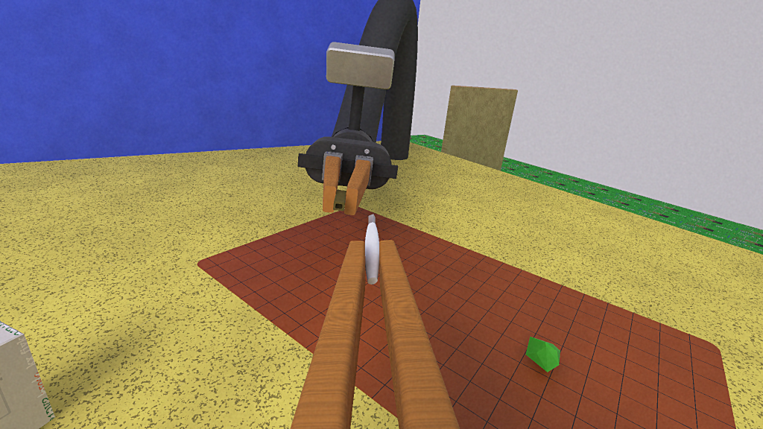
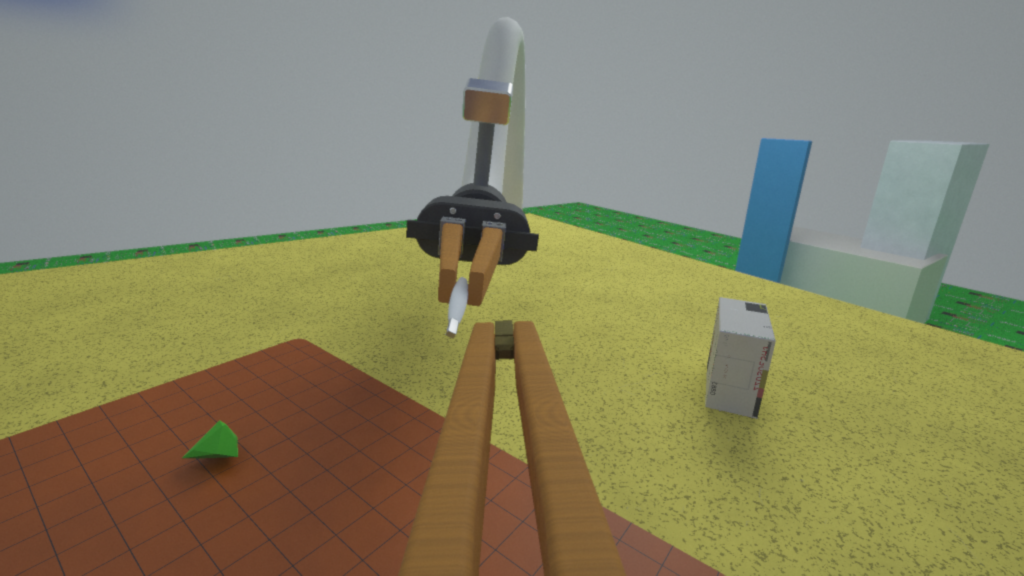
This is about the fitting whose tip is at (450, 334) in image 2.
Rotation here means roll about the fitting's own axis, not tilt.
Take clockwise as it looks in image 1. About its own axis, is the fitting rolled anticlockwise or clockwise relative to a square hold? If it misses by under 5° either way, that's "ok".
anticlockwise
